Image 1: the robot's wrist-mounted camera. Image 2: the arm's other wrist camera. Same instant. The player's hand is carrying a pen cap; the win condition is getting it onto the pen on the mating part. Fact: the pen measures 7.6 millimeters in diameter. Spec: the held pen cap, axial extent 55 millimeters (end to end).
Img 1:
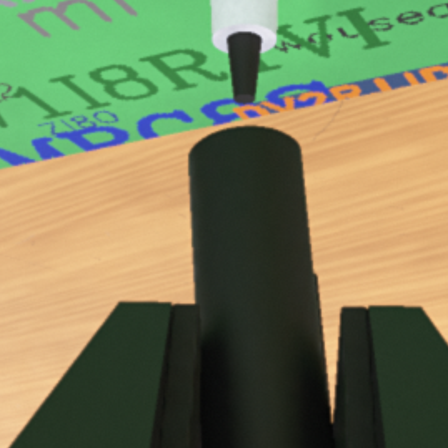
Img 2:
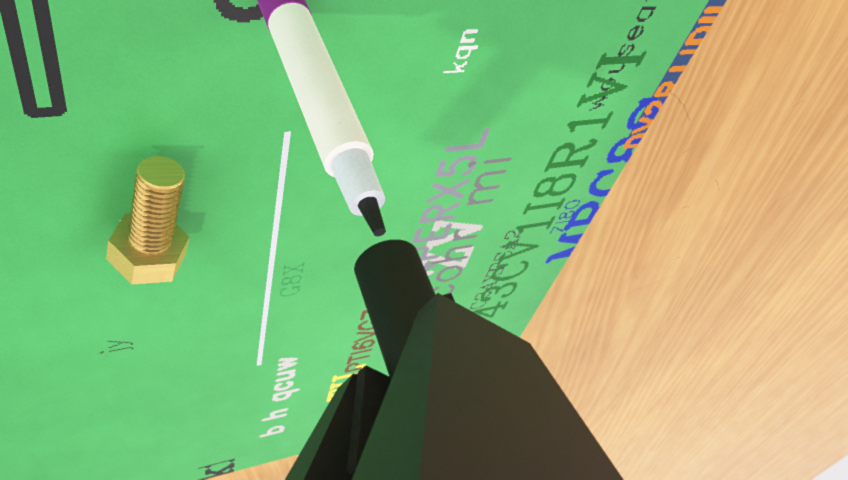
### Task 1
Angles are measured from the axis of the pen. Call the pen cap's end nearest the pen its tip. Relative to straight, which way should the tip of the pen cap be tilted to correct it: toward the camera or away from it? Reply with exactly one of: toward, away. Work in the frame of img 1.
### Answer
toward
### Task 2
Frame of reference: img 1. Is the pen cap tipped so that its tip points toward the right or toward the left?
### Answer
Its tip points toward the left.
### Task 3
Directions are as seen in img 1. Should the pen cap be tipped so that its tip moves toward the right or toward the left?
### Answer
Its tip should move toward the right.
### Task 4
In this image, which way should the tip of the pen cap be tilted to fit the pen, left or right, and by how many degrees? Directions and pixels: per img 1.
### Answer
Right, 4 degrees
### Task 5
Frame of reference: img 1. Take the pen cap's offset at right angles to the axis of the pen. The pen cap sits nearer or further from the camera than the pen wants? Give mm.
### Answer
Nearer, 2 mm.
